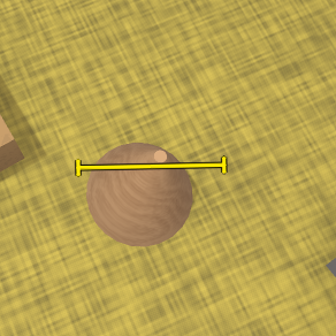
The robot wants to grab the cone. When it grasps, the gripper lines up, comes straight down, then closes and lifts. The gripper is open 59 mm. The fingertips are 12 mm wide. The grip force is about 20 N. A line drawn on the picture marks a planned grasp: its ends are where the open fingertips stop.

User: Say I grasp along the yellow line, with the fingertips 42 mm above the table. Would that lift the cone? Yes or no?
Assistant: Yes
